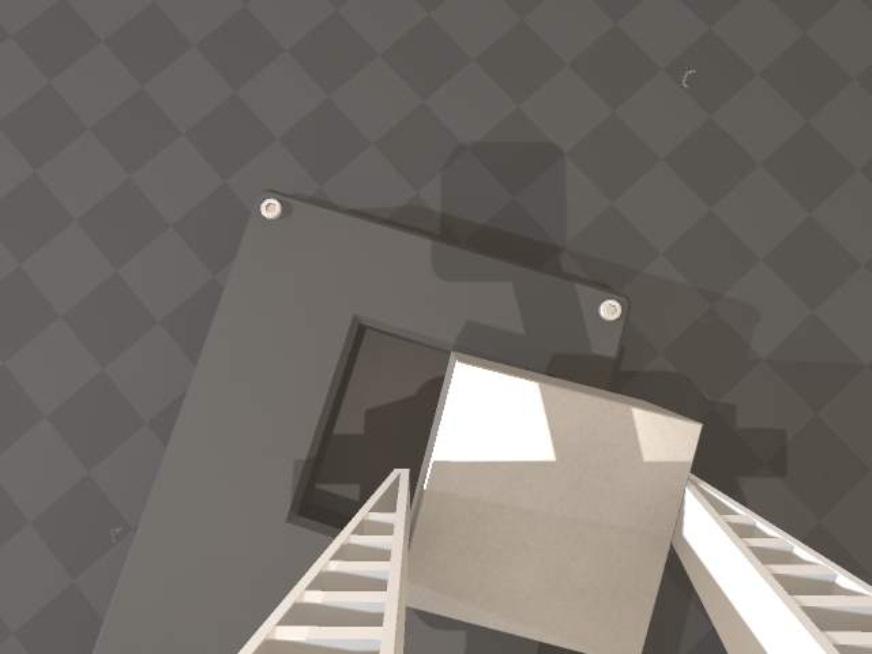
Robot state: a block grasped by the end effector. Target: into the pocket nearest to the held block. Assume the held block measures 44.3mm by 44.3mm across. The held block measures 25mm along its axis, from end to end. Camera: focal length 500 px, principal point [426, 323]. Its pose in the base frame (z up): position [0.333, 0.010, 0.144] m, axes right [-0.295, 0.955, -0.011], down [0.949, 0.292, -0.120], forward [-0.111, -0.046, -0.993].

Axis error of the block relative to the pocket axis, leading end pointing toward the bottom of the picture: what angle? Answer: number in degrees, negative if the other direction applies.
-8

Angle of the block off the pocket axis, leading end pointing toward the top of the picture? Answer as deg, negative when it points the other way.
8

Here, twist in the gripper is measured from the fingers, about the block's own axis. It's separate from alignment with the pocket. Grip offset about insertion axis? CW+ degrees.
+14°

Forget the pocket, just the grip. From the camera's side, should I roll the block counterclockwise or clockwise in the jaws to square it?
counterclockwise

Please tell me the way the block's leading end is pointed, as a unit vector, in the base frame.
[-0.13, -0.04, -0.99]

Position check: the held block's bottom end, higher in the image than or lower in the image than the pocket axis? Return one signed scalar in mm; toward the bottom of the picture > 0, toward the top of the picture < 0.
4

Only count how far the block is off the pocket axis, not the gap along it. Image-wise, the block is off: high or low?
Low

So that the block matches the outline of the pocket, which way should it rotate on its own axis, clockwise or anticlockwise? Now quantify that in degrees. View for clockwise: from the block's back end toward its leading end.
clockwise, 3 deg

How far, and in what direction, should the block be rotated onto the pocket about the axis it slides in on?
3 degrees clockwise

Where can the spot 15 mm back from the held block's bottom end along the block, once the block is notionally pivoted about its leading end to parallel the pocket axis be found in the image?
[536, 484]

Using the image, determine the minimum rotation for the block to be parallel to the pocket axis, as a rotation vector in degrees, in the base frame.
[2, -7, 0]

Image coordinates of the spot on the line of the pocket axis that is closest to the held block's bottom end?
[422, 452]

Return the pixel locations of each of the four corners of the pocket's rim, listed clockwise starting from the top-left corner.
[358, 322], [548, 380], [492, 581], [294, 517]

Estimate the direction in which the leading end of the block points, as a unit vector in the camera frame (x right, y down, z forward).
[0.01, -0.01, 1.00]

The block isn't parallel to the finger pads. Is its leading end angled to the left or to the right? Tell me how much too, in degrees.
0 deg

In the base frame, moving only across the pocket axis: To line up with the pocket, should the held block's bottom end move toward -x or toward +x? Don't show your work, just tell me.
+x

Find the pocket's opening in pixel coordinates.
[423, 447]

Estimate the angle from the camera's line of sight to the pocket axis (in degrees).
7 deg

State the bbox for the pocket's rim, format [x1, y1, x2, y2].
[294, 322, 548, 581]
